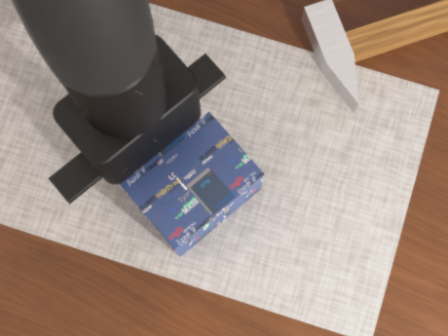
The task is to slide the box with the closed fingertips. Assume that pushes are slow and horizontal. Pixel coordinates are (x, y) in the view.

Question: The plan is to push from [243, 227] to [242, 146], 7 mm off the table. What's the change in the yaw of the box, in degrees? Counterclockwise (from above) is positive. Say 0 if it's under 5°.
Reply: 35
